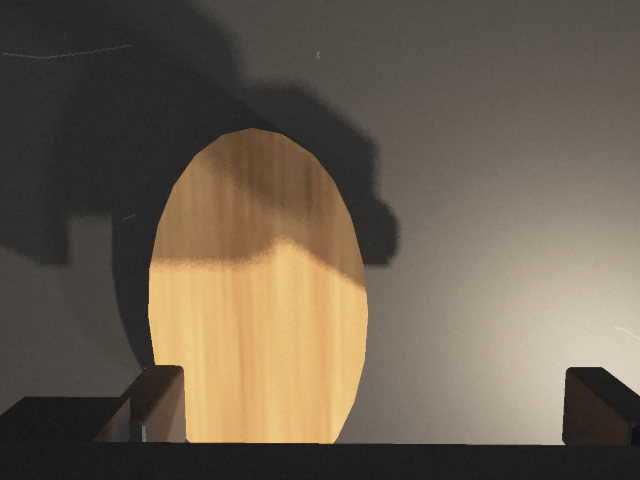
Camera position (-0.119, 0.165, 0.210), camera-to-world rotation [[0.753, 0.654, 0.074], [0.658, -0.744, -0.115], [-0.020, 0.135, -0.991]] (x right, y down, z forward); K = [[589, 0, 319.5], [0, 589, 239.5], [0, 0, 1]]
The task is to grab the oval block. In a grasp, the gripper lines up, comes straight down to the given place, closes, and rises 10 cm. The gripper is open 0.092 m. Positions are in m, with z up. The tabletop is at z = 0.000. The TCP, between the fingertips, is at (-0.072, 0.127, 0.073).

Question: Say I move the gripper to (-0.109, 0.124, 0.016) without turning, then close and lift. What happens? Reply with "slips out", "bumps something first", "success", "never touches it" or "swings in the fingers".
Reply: success

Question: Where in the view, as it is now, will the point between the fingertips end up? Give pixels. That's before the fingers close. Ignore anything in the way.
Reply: (273, 272)

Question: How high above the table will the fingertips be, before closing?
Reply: 0.016 m

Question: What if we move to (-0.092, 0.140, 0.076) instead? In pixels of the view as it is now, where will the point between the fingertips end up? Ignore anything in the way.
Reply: (346, 317)

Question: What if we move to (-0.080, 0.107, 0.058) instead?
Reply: (299, 415)
